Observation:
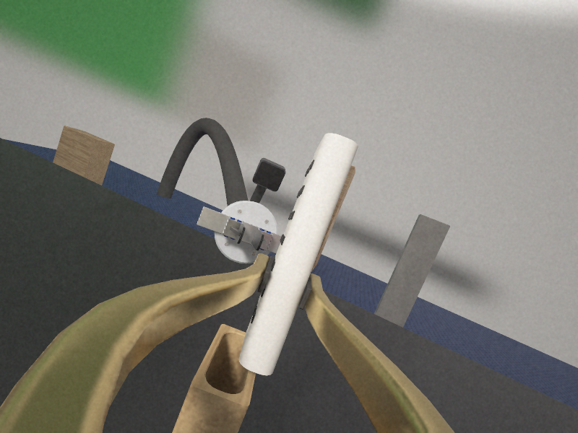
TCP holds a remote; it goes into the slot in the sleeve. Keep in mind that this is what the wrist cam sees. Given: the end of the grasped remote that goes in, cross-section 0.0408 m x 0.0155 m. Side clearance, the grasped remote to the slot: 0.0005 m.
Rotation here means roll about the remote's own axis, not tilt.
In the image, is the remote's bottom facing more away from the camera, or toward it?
away

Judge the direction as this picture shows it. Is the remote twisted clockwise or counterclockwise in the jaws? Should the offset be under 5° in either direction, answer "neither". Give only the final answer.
neither

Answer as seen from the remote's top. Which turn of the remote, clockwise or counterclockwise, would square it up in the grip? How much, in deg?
clockwise, 1°
